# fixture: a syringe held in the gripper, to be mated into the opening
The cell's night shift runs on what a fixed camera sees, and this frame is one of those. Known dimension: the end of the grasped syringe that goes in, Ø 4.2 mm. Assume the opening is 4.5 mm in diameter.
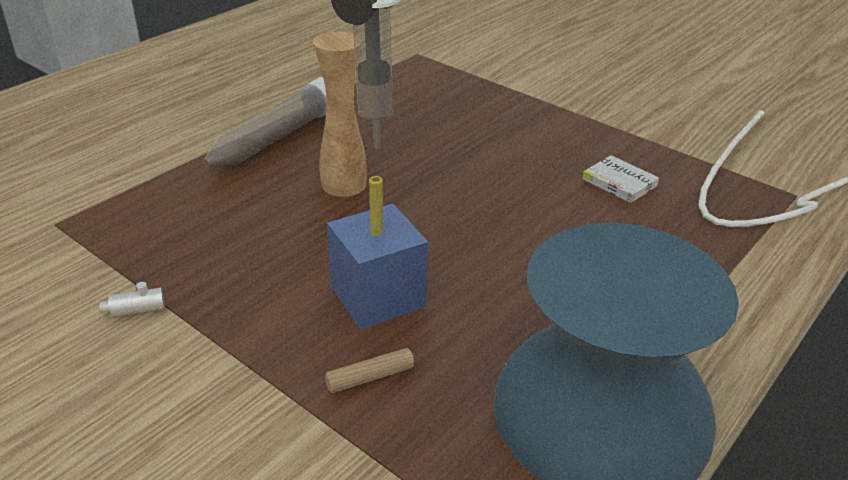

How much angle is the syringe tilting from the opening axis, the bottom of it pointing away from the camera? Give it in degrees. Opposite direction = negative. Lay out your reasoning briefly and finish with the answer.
If it were straight, the syringe would be seen about 60° from end-on
It's seen about 58° from end-on
Its top leans 60 - 58 = 2° toward the camera, so its bottom points away from the camera
Final answer: 2
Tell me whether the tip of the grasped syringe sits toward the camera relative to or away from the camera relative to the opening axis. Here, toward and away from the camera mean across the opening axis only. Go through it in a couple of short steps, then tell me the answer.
Bottom at [377, 147], opening at [375, 179]
Gap along the axis ≈ 21.7 mm
Pushed straight in, it lands at [378, 183]
Its miss has a component of 4.3 px toward the camera
Scale that way ≈ 1.04 px/mm
Offset = 4.3 / 1.04 = 4.1 mm
Final answer: Toward
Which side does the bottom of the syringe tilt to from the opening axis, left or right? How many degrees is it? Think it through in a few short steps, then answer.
Bottom at [377, 147]
50 mm back along its center line: [373, 55]
If it were straight, that would be at [375, 53]
The difference has a component of 2.7 px left
At about 2.16 px/mm, that's 2.7 / 2.16 = 1.2 mm
Its top leans asin(1.2 / 50) = 1° that way, so its bottom points right
Final answer: 1° right
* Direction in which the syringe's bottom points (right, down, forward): [0.00, 0.78, 0.63]
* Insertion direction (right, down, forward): [-0.02, 0.80, 0.60]
